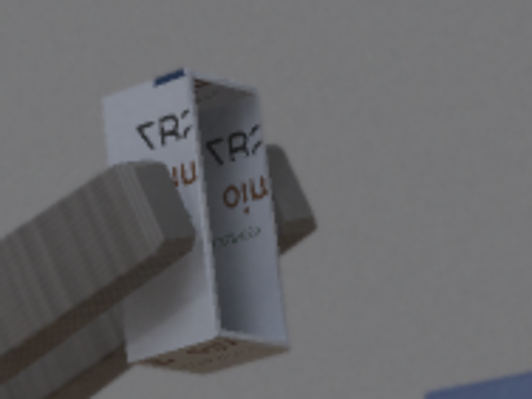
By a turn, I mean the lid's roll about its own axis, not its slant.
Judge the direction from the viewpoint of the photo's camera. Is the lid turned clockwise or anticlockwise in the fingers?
Clockwise

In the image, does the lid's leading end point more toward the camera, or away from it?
Toward
